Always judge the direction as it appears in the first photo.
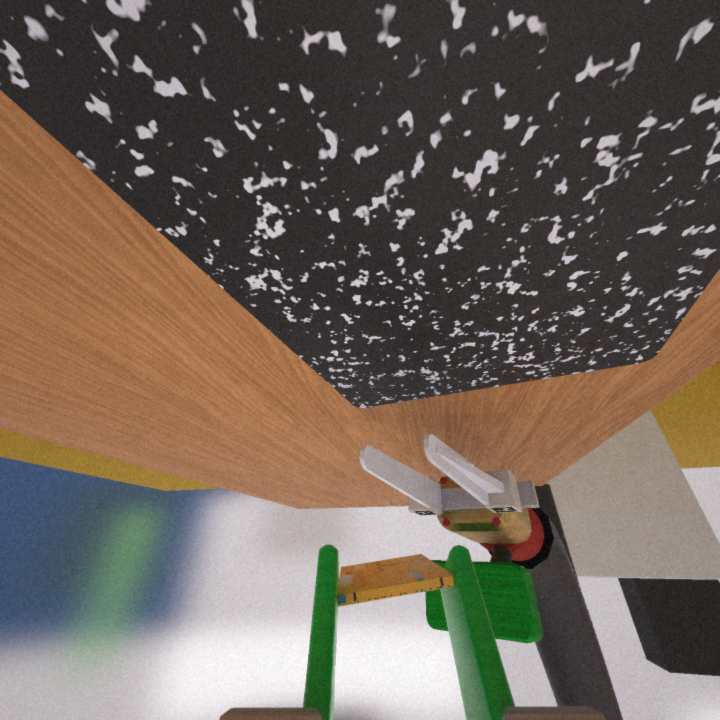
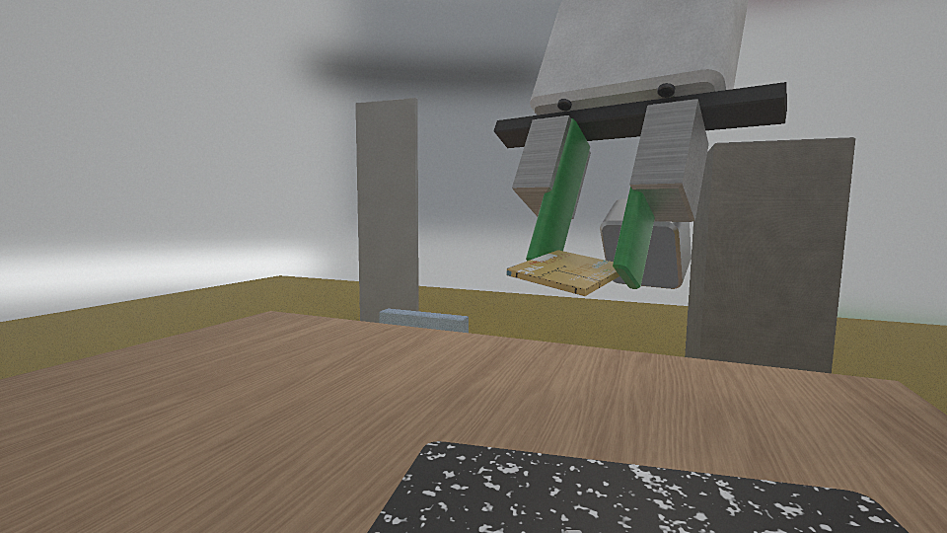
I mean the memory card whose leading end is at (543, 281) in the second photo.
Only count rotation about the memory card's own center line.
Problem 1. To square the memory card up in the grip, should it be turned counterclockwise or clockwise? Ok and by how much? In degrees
Clockwise, 8°
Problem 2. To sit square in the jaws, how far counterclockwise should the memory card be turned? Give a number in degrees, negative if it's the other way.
-8
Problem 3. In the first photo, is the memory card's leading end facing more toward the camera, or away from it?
Away
